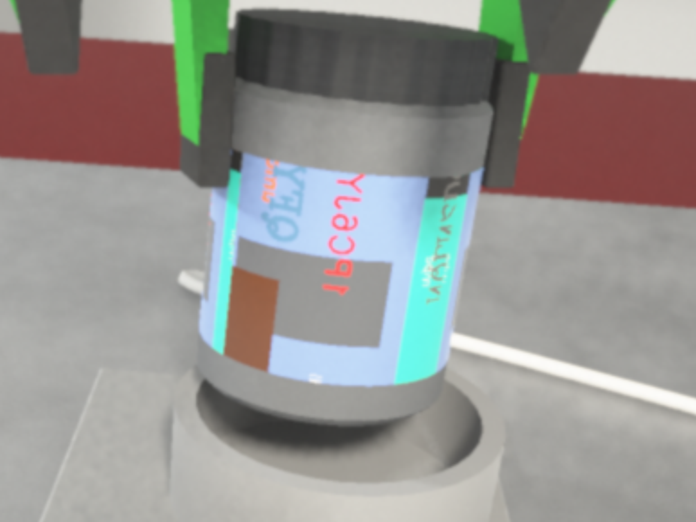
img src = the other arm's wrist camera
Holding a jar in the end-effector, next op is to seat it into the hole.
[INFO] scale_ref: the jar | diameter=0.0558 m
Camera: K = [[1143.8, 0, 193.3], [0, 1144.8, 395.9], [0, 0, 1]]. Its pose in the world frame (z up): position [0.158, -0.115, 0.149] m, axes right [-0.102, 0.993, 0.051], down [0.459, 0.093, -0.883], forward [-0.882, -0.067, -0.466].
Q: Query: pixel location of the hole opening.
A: (338, 407)
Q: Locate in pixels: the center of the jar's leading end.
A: (317, 378)
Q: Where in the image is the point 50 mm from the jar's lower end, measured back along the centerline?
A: (347, 159)
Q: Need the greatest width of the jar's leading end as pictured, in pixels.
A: 228 px
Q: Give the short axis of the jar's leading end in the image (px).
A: 81 px
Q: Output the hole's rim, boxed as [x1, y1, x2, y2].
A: [196, 346, 482, 483]
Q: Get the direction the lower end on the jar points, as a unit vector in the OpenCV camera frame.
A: [-0.09, 0.92, 0.38]
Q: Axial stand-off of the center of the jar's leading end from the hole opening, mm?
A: 4 mm
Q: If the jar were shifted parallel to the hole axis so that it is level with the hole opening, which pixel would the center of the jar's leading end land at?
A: (315, 393)
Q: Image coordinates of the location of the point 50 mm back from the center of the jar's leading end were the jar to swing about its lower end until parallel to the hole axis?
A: (341, 164)
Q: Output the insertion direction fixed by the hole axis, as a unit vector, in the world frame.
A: [0.00, 0.00, -1.00]
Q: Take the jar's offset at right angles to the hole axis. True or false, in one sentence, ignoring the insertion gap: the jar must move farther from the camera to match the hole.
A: False, it must not move farther from the camera.
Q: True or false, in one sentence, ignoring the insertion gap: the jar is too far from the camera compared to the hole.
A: True, it is too far from the camera.
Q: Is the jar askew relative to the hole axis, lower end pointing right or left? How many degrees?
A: Left, 1°
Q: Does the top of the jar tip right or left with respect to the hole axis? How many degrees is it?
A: Right, 1°
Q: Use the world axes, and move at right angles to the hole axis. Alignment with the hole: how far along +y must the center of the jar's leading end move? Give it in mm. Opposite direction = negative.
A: 5
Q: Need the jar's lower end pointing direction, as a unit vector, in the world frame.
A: [0.09, -0.03, -1.00]
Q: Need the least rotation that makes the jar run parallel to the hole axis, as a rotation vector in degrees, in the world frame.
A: [1, 5, 0]
